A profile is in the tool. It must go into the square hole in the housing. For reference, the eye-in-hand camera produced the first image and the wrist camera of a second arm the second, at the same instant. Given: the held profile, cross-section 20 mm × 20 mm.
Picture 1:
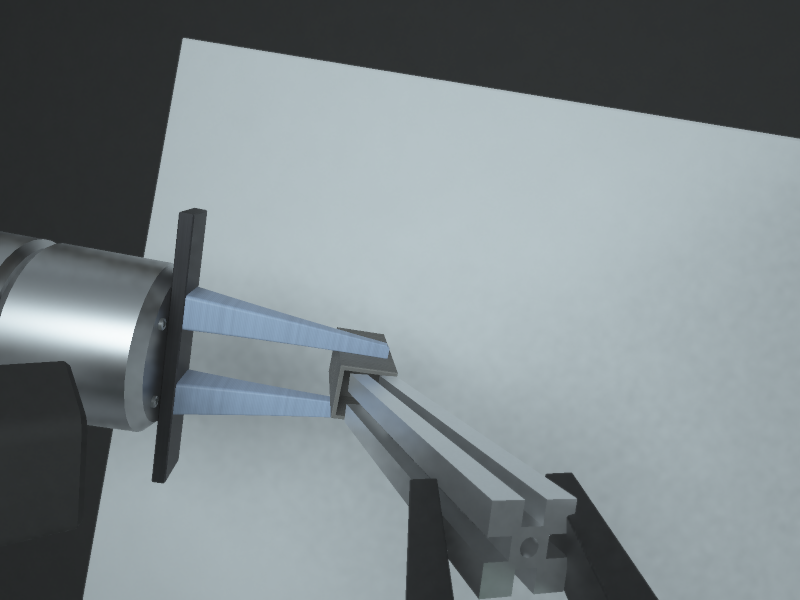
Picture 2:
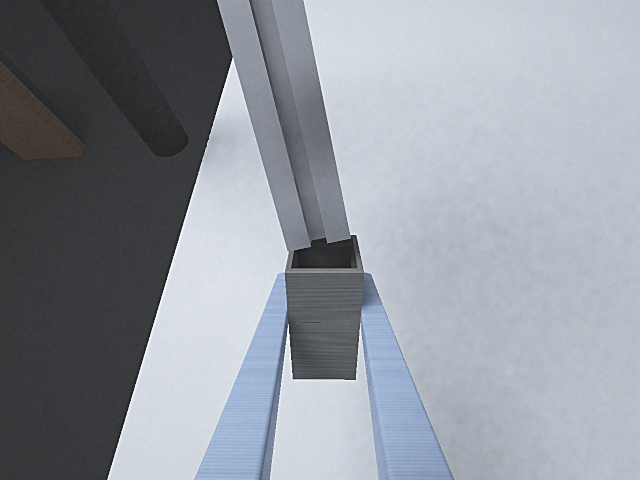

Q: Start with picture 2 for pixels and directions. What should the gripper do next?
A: Swing the profile's back end 12° right and 9° toward the camera, pivoting on its tip. Shift the profile 1.7 mm right and 1.9 mm toward the camera. Then push it straight in.
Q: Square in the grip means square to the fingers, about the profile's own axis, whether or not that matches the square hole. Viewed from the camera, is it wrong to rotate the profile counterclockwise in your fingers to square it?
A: No
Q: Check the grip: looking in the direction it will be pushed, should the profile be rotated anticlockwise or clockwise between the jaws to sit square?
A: It should be rotated anticlockwise between the jaws.
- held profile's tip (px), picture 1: (370, 398)
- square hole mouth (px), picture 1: (364, 395)
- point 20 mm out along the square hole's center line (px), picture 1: (368, 418)
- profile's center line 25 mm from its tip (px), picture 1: (388, 415)
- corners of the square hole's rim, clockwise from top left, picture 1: (344, 370), (393, 376), (383, 420), (335, 415)
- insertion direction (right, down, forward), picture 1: [-0.14, -0.28, 0.95]
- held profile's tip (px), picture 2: (319, 234)
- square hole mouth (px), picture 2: (324, 251)
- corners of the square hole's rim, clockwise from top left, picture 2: (296, 236), (352, 236), (357, 268), (290, 268)
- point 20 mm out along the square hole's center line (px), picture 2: (324, 196)
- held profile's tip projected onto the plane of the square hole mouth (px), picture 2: (319, 248)
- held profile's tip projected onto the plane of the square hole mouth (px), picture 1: (369, 392)
